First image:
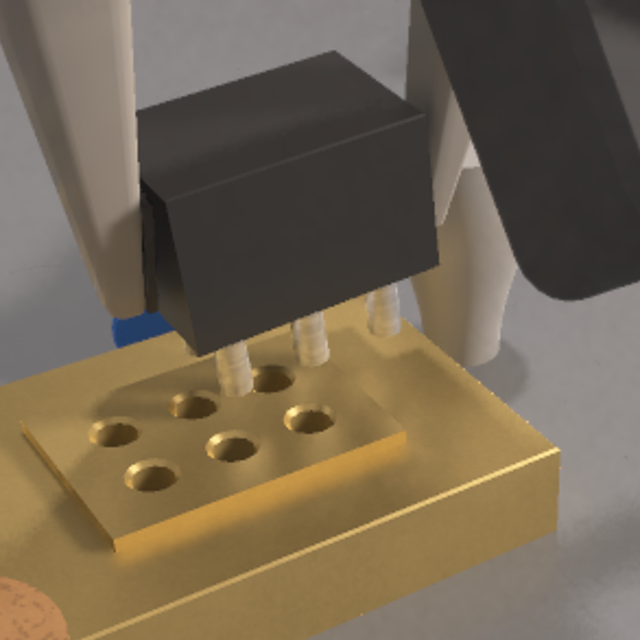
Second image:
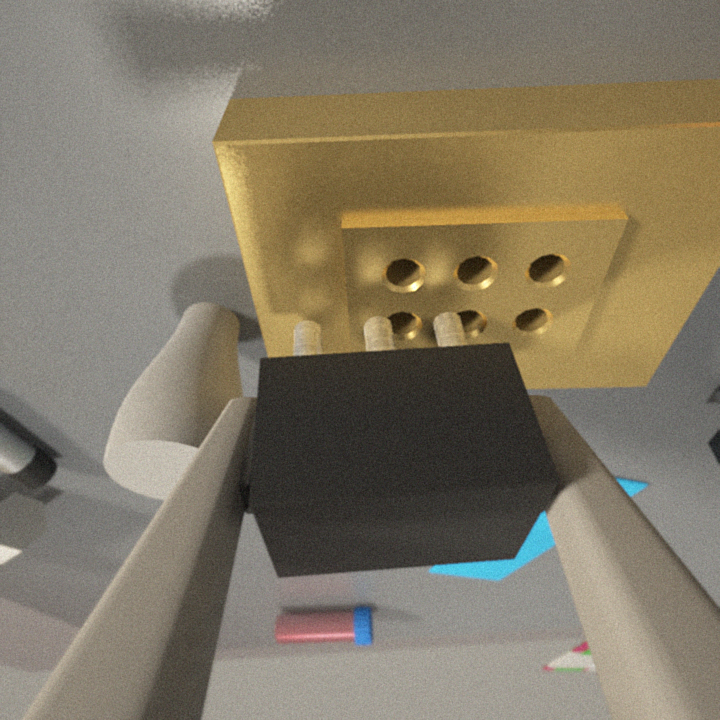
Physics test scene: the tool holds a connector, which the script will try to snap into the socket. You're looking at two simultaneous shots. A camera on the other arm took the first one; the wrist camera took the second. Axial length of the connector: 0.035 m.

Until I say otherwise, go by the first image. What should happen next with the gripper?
Tilt the connector's tail end 3.9° right, pivoting on its leading end. Move the connector 12.5 mm left and 13.1 mm closer to the camera. Then slide it straight in.

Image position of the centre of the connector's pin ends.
(293, 337)

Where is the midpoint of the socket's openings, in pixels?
(213, 424)

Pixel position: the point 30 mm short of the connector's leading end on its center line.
(261, 150)

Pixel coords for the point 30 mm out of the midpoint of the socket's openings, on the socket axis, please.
(188, 232)

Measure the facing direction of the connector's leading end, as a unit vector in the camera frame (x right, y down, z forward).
[0.03, 0.75, 0.66]

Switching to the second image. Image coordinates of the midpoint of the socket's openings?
(471, 300)

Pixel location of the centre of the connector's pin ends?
(377, 349)

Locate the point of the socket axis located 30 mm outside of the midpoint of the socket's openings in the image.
(502, 448)

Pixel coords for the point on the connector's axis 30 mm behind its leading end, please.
(397, 505)

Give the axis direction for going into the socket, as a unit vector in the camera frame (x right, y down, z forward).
[0.00, -0.75, 0.67]

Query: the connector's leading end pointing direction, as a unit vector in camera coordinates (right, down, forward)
[-0.07, -0.74, 0.67]

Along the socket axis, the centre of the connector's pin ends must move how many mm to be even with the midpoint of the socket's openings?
4.9 mm

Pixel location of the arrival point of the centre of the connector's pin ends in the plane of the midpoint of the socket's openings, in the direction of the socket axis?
(376, 330)

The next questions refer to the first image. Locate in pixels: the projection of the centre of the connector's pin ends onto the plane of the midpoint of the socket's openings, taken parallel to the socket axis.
(295, 366)

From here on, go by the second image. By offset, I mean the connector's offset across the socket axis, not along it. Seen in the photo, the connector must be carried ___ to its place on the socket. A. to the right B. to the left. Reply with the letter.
A

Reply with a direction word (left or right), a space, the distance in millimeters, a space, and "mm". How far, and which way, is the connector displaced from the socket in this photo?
left 17.5 mm

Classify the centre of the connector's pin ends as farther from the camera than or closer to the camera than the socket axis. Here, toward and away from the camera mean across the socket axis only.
farther

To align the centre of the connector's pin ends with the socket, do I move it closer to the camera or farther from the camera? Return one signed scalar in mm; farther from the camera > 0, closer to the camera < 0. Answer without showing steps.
-4.6
